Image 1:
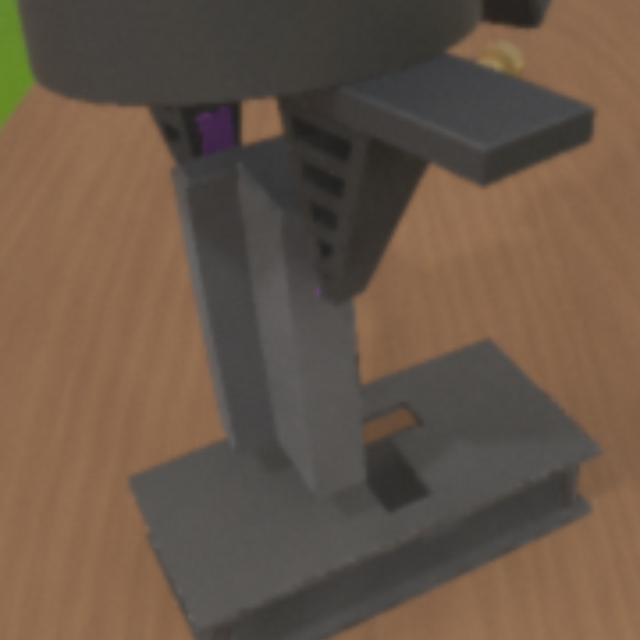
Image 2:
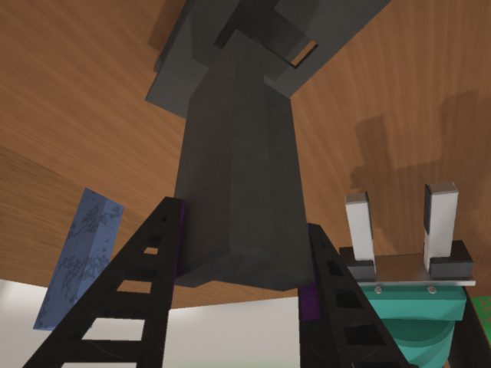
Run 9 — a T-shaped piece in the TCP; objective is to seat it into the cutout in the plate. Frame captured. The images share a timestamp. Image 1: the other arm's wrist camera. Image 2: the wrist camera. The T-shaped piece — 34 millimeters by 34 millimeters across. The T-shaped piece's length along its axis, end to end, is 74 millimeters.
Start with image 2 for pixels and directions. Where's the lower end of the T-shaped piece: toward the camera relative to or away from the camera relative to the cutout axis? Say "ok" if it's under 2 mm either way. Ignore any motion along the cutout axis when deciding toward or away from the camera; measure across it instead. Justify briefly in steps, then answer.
Image 2: tip at [248, 87], cutout at [274, 33]
Image 1: tip at [312, 448], cutout at [378, 461]
Let g be the gap along the axis, d the offset away from image 2's camera, and s the offset to the right in image 2
s ≈ -11.5 mm
In image 2 it looks 16.9 mm out along the axis: 0.48 g + 0.87 d + 0.09 s = 16.9
In image 1 it looks 4.3 mm out along the axis: 0.71 g - 0.64 d - 0.29 s = 4.3
Solving: g = 13.3 mm, d = 13.3 mm
So: Away
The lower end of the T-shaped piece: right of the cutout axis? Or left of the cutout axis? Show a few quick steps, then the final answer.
Tip at [248, 87], cutout at [274, 33]
Gap along the axis ≈ 13.3 mm
Pushed straight in, it lands at [247, 67]
Its miss has a component of 28.7 px left
Scale that way ≈ 2.5 px/mm
Offset = 28.7 / 2.5 = 11.5 mm
So: Left
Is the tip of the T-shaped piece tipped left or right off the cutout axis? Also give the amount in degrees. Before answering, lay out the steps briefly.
Tip at [248, 87]
50 mm back along its center line: [248, 196]
If it were straight, that would be at [248, 196]
The difference has a component of 0.0 px left
At about 3.33 px/mm, that's 0.0 / 3.33 = 0.0 mm
Its back end leans asin(0.0 / 50) = 0° that way
So: 0°
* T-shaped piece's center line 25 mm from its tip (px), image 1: [300, 368]
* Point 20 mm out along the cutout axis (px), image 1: [374, 403]
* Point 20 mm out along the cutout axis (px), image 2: [278, 65]
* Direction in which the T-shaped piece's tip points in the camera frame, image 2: [0.00, -0.84, 0.54]
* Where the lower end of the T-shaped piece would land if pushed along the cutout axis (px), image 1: [317, 486]
